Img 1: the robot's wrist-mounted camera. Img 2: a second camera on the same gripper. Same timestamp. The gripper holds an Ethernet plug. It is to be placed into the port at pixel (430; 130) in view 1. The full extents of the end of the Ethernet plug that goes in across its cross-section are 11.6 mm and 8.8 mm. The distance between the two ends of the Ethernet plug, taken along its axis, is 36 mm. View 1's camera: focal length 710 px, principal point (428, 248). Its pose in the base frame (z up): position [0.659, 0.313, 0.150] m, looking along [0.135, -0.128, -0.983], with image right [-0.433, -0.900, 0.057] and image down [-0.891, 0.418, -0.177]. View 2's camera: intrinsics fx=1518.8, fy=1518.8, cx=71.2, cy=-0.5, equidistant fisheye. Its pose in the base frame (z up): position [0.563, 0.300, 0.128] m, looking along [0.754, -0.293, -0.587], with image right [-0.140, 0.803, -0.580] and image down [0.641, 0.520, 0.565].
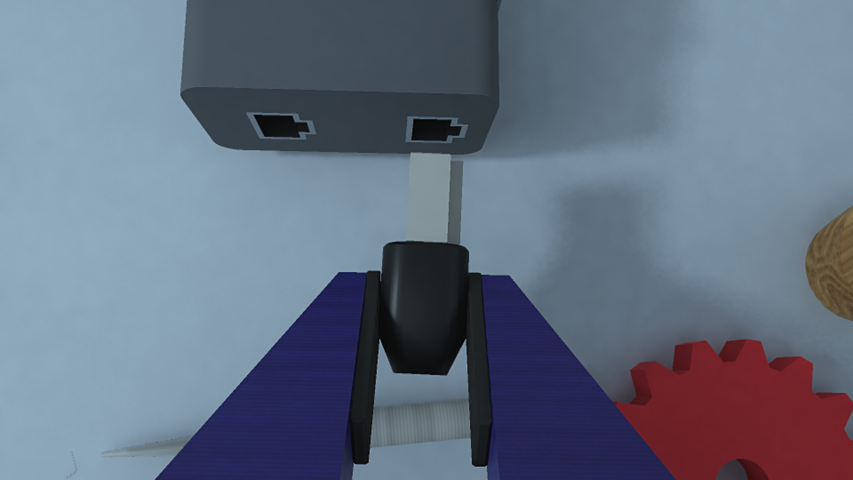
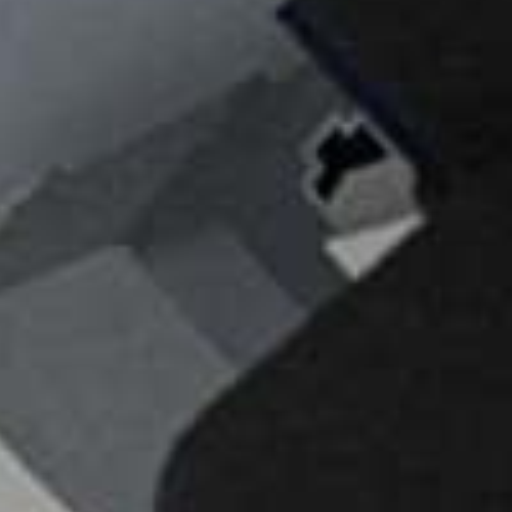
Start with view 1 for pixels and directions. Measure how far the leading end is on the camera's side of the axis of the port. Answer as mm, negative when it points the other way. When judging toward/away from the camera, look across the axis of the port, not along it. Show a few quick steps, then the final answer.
View 1: leading end at (430, 163), port at (430, 130)
View 2: leading end at (367, 228), port at (355, 175)
Let g be the gap along the axis, d the offset away from view 1's camera, and s the offset to the right in view 1
s ≈ 0.0 mm
In view 1 it looks 5.6 mm out along the axis: 0.94 g + 0.34 d = 5.6
In view 2 it looks 5.5 mm across the axis (down is positive): -0.46 d - 0.89 s = 5.5
Solving: g = 10.3 mm, d = -12.0 mm
Answer: +12.0
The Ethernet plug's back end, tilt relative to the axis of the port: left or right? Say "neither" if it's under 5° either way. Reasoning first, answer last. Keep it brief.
Leading end at (430, 163)
30 mm back along its center line: (421, 339)
If it were straight, that would be at (429, 339)
The difference has a component of 7.7 px left
At about 6.12 px/mm, that's 7.7 / 6.12 = 1.3 mm
Its back end leans asin(1.3 / 30) = 2° that way, so its leading end points right
Answer: neither
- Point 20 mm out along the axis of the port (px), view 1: (430, 233)
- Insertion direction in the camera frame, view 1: [0.01, -0.98, 0.18]
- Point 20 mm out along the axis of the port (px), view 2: (476, 123)
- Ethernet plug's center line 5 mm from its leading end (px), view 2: (400, 218)
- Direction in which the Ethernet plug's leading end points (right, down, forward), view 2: [-0.50, 0.31, 0.81]
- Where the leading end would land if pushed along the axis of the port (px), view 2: (308, 250)
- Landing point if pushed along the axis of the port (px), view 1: (430, 106)
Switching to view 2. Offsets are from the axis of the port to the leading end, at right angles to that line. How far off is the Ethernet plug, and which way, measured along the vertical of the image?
5.8 mm toward the bottom
